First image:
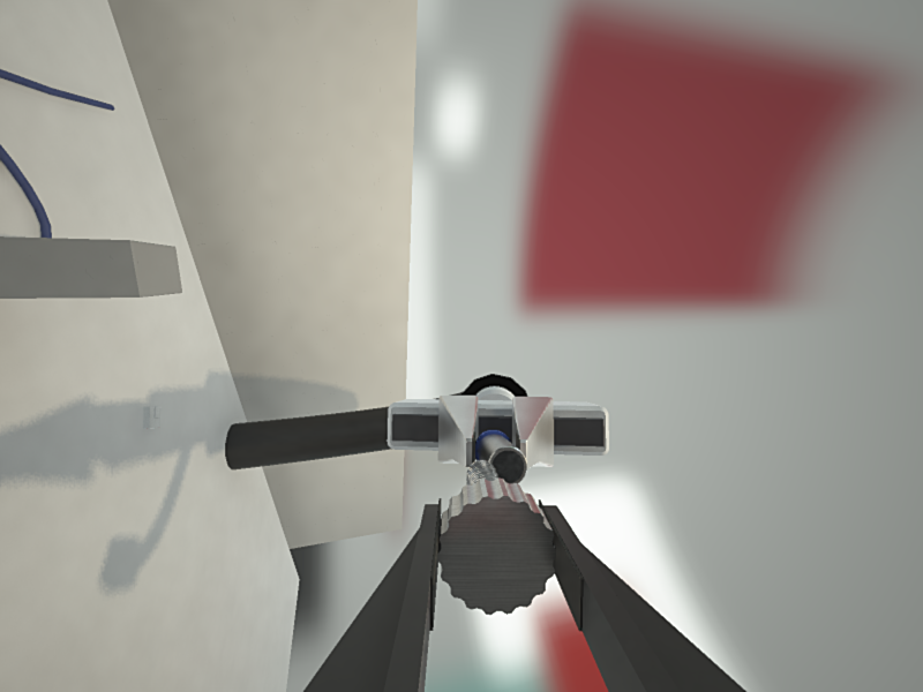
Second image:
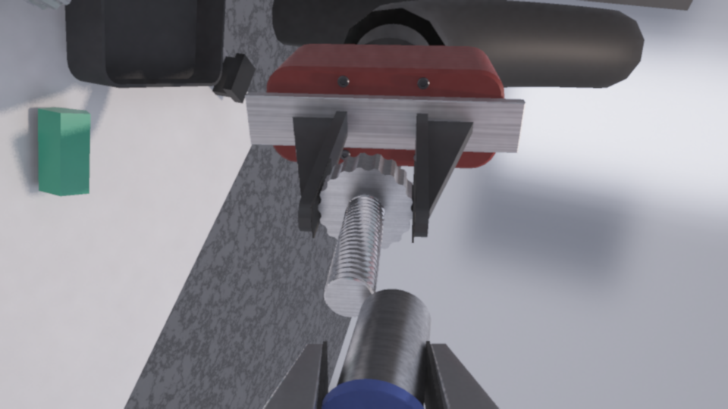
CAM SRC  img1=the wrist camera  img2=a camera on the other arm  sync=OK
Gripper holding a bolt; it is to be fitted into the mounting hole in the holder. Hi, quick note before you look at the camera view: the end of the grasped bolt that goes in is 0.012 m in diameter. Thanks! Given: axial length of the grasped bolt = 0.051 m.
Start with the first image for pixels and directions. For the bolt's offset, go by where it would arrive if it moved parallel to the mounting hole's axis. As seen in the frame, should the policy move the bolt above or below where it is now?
Above
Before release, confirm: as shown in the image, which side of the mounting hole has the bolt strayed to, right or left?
Left
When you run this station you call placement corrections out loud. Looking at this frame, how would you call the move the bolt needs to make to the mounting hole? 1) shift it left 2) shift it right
2
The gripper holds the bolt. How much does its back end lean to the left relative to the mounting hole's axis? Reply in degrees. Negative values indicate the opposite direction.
+4.7
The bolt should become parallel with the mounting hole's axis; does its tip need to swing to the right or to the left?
left
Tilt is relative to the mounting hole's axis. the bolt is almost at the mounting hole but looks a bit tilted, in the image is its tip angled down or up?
its tip is angled up.
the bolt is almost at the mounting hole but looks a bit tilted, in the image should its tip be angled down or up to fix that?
its tip should be angled down.
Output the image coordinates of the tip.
[481, 474]
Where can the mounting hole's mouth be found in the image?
[507, 466]
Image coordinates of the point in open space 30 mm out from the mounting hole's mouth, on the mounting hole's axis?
[530, 492]
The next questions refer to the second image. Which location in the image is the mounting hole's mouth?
[395, 318]
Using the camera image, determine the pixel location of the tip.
[348, 298]
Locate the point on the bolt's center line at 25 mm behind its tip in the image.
[360, 239]
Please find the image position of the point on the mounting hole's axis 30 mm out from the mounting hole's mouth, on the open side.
[408, 253]
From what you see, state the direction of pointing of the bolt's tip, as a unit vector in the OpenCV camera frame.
[-0.10, 0.48, -0.87]
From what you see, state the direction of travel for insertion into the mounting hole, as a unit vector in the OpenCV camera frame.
[-0.18, 0.39, -0.90]
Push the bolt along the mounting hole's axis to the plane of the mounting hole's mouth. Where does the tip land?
[346, 304]
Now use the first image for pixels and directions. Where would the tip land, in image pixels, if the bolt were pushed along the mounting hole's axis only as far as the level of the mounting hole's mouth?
[480, 473]
